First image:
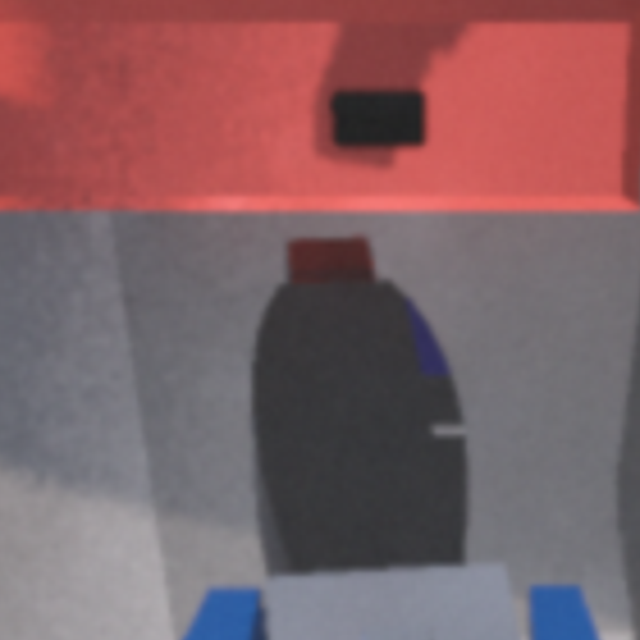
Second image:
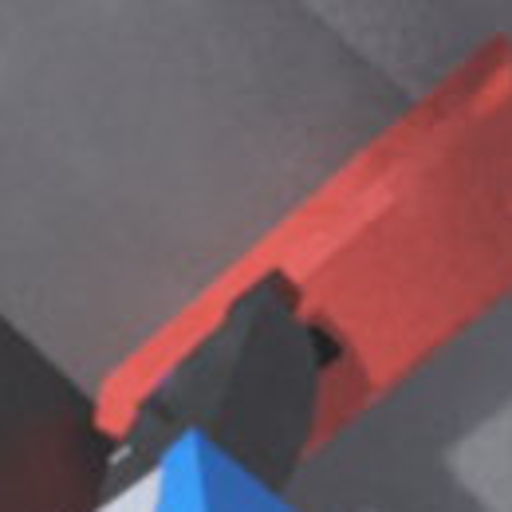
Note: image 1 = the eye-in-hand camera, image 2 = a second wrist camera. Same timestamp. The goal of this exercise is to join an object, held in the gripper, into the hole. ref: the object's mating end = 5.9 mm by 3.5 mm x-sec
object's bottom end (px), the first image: (327, 257)
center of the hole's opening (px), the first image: (379, 119)
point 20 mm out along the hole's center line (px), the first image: (372, 238)
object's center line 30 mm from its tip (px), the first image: (369, 541)
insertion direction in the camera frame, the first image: [-0.02, -0.53, 0.85]
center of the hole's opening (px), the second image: (302, 359)
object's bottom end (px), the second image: (266, 297)
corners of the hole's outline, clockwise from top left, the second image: (257, 367), (313, 319), (347, 351), (291, 397)
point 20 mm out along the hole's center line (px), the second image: (311, 490)
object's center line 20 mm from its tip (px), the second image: (219, 419)
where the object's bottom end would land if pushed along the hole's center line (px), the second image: (265, 272)
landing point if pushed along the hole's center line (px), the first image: (330, 231)
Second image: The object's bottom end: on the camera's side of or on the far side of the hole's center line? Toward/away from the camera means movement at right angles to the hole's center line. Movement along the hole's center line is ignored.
camera's side
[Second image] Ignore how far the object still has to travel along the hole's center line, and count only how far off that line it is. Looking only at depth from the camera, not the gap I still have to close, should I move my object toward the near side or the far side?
Toward the far side.
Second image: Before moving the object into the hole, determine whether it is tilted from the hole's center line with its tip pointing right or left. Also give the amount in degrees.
right, 11°
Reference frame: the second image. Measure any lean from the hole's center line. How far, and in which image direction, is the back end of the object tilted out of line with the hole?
11° to the left
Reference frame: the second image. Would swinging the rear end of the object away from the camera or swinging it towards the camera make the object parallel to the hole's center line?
away
